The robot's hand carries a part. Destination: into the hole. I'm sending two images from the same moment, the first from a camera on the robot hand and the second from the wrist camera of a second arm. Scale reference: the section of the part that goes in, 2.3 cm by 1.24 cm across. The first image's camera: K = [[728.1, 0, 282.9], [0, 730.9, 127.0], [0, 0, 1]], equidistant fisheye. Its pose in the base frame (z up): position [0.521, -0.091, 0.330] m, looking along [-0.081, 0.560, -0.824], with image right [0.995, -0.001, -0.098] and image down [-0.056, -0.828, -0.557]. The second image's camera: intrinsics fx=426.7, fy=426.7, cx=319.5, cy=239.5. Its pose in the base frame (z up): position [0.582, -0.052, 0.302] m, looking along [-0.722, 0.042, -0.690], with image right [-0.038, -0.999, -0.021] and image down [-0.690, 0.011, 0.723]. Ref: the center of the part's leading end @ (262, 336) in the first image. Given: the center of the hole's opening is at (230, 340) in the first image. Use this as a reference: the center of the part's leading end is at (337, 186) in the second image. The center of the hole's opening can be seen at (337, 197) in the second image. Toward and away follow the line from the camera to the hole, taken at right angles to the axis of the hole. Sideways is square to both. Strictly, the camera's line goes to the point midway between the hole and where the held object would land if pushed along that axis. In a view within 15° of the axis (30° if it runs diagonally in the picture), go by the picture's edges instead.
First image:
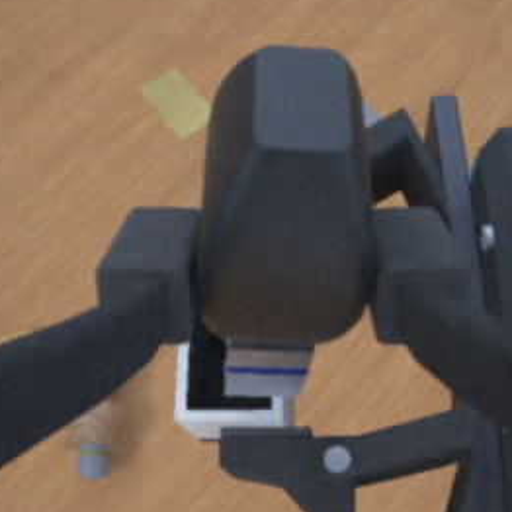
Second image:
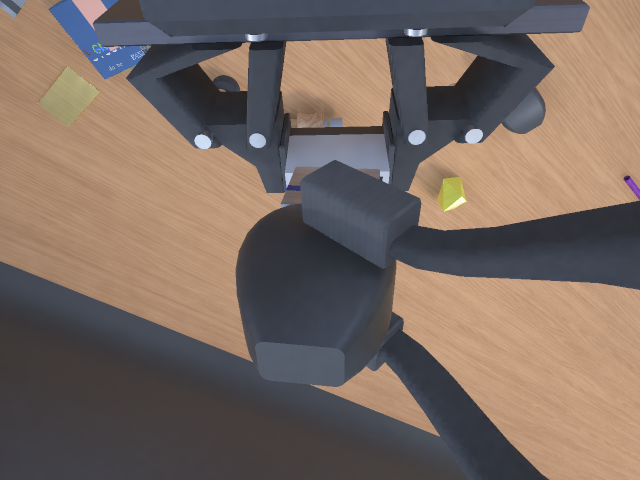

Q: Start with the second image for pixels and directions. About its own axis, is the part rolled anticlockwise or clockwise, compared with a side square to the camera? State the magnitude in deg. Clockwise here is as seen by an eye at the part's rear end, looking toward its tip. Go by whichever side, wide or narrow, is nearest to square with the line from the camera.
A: anticlockwise, 10.6°

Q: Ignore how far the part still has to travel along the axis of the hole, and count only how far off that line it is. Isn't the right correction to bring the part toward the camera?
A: No

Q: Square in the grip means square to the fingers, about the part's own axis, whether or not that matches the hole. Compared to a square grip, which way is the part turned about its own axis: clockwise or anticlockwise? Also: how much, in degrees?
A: anticlockwise, 0.2°

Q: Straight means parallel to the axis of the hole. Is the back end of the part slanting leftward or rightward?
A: It slants leftward.

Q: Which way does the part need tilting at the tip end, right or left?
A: Left

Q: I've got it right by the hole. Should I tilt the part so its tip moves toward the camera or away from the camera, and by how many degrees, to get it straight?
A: Tip toward the camera, 10.9°

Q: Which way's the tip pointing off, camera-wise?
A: Away from the camera.
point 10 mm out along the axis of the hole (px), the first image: (220, 322)
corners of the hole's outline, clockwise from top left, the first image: (192, 275), (272, 272), (272, 410), (185, 410)
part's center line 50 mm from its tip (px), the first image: (291, 162)
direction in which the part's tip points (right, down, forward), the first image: [-0.09, 0.64, 0.76]
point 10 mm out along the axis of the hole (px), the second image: (337, 221)
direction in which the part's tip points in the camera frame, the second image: [0.13, -0.58, 0.81]
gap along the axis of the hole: 2 mm
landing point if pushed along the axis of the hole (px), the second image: (337, 181)
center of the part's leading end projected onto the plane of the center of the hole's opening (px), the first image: (264, 340)
